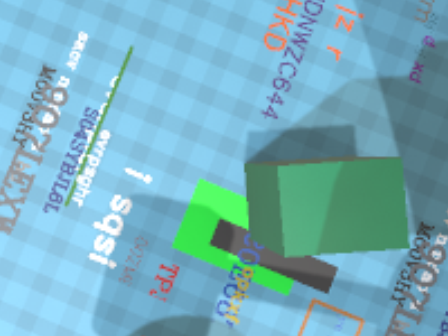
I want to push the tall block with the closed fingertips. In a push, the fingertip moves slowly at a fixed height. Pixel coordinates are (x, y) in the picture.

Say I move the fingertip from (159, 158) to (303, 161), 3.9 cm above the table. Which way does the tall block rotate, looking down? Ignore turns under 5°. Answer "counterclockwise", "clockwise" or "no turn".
clockwise
